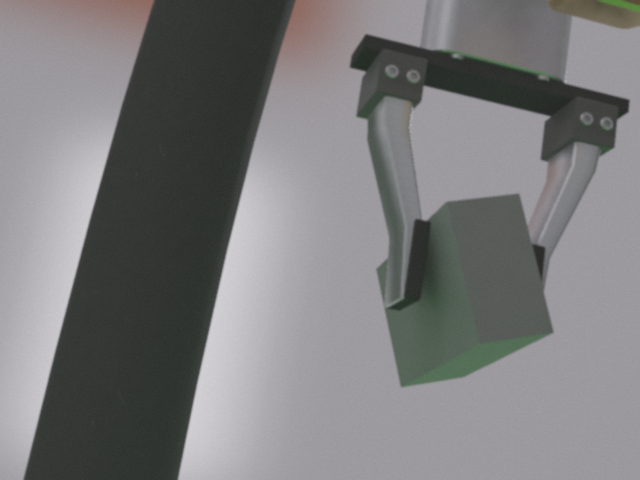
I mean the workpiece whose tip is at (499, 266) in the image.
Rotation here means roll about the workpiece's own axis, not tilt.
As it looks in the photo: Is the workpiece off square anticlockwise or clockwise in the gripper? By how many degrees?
Anticlockwise, 19.2 degrees
